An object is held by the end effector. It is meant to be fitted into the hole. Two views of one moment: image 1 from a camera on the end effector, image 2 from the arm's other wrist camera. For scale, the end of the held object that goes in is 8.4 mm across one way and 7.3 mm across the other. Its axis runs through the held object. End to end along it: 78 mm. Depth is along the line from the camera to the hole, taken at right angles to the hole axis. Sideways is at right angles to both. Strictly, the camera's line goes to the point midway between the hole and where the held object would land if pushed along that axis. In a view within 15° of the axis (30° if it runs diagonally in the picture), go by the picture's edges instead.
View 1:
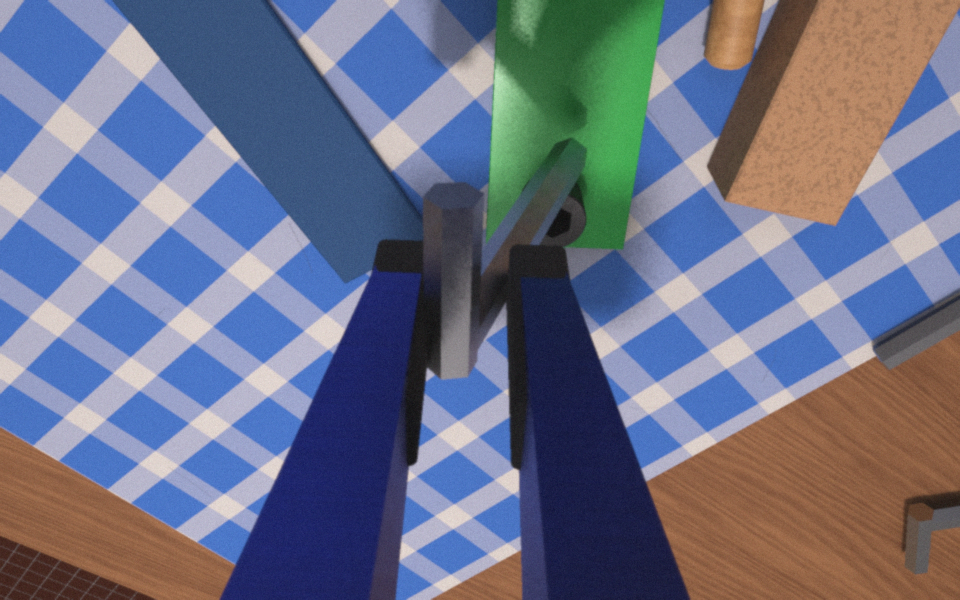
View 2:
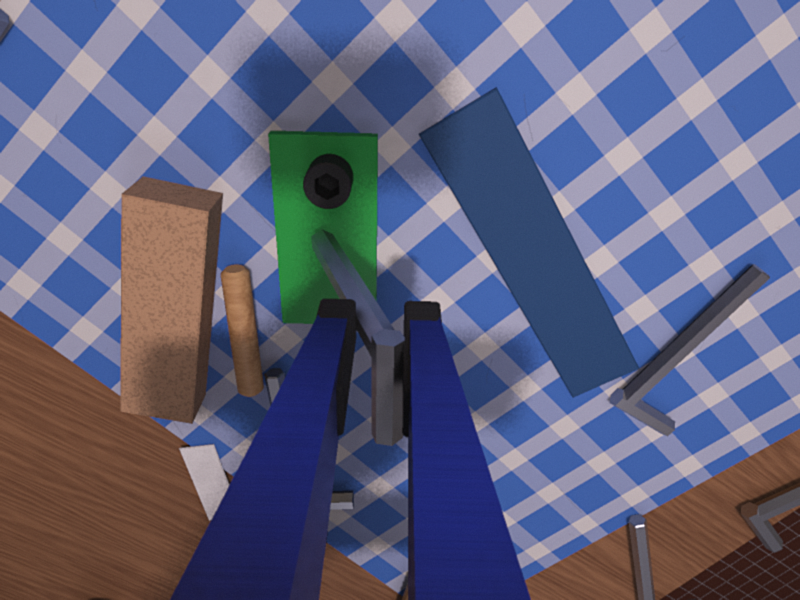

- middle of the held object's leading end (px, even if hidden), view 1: (571, 153)
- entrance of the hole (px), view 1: (553, 221)
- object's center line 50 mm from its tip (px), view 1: (500, 265)
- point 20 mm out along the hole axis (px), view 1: (560, 266)
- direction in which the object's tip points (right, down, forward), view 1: [0.34, -0.54, 0.77]
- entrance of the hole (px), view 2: (326, 186)
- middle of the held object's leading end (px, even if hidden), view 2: (322, 240)
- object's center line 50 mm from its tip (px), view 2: (361, 307)
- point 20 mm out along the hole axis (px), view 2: (319, 208)
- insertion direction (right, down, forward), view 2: [0.01, -0.48, 0.88]
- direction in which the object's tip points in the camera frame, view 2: [-0.33, -0.45, 0.83]
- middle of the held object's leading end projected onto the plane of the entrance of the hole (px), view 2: (322, 238)
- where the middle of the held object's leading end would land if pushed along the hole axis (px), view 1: (570, 151)
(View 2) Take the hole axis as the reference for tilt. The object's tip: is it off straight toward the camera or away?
Away, by 7°.
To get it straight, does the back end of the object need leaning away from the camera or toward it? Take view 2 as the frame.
Away from the camera
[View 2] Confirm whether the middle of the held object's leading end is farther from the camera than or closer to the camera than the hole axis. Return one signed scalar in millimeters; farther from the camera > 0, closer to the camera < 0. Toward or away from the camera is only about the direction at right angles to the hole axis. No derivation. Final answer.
+18
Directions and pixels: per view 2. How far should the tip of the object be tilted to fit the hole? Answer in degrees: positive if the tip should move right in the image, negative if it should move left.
+18°
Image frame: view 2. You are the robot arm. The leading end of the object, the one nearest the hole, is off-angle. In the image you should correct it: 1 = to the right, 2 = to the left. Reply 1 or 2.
1
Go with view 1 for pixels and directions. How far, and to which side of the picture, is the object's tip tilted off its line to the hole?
19° to the right
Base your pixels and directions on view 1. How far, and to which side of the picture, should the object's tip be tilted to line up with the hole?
19° to the left
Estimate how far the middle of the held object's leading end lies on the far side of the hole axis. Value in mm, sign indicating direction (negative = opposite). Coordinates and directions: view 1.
-17
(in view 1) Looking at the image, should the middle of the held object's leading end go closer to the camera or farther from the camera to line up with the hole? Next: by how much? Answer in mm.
farther, 17 mm
